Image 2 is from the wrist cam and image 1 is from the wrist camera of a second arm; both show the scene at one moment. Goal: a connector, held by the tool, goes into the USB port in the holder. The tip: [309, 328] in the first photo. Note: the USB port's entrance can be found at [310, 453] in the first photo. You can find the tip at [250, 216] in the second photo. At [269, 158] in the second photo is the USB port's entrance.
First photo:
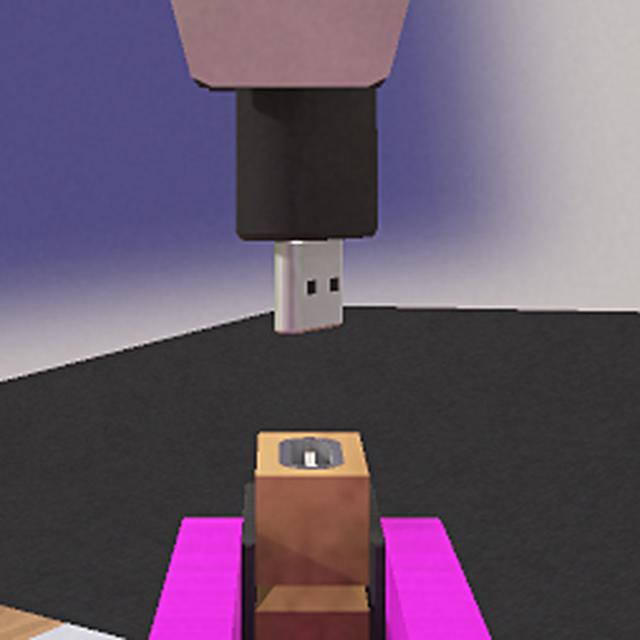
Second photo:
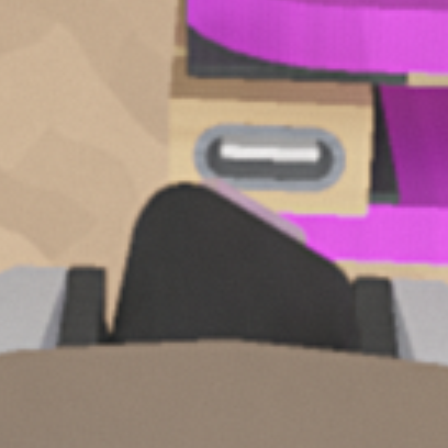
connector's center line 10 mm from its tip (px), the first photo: [308, 199]
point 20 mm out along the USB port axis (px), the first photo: [310, 192]
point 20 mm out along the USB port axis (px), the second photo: [271, 289]
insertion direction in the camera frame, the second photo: [-0.06, -0.58, 0.81]
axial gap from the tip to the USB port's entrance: 0.9 cm
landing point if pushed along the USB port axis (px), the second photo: [250, 158]
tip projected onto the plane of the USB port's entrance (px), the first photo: [309, 449]

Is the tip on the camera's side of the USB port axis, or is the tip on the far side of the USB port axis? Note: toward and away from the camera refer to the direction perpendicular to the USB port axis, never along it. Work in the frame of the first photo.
far side

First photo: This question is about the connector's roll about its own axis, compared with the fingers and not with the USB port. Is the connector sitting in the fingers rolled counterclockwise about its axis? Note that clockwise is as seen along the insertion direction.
no

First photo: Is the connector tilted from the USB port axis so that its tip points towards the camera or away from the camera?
towards

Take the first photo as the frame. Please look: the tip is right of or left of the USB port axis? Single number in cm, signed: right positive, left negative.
0.0

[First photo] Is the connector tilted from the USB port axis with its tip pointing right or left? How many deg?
0°

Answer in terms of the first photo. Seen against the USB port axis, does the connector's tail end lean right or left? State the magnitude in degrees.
0°

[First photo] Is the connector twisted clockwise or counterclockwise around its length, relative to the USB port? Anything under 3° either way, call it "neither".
clockwise

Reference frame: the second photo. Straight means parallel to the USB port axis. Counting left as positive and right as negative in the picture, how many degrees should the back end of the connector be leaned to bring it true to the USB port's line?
-3°

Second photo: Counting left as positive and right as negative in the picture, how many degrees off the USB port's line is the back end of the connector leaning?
3°
